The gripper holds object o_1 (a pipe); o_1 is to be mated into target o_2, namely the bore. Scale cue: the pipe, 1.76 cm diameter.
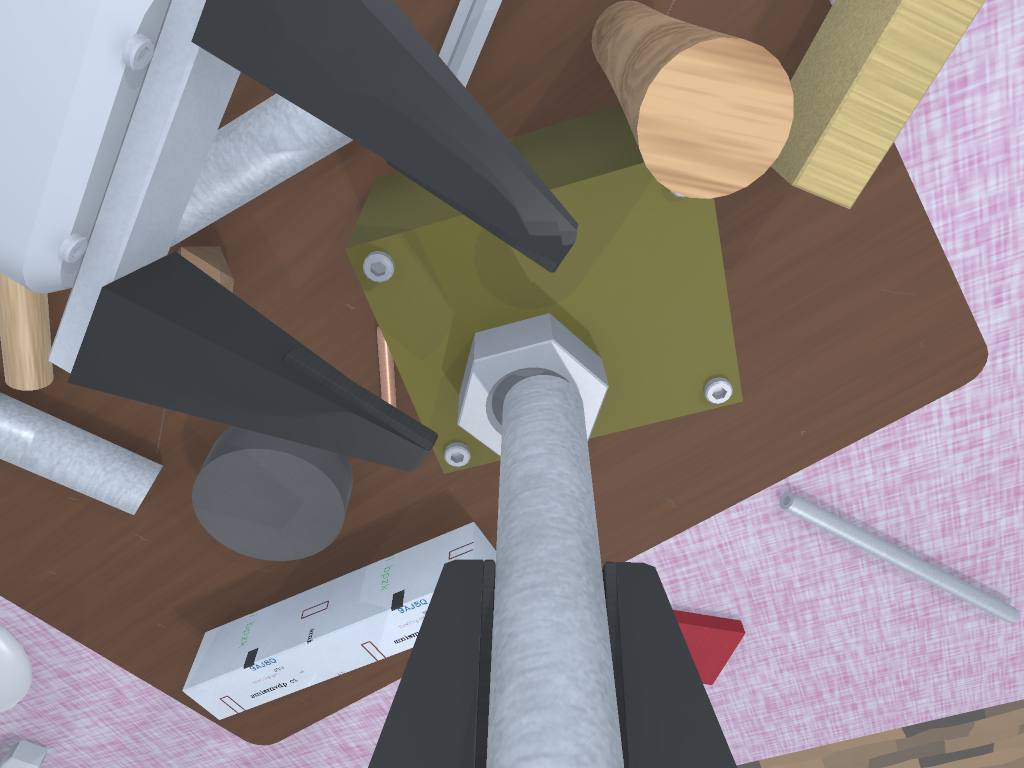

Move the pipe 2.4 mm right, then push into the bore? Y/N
No. That move goes the wrong way. Swing the pipe's rear end 2 degrees right, pivoting on its tip. Move the pipe 2.4 mm left. Then guide it straight in.
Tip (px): [543, 408]
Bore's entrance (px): [532, 407]
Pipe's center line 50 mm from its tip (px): [549, 588]
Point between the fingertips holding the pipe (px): [549, 564]
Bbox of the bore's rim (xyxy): [491, 372, 572, 439]
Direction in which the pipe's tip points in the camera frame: [0.02, -0.55, 0.84]
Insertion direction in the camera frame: [-0.02, -0.54, 0.84]
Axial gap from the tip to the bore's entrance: 1.5 mm
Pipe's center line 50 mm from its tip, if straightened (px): [561, 584]
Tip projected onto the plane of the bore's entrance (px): [542, 404]
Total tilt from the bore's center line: 2 degrees
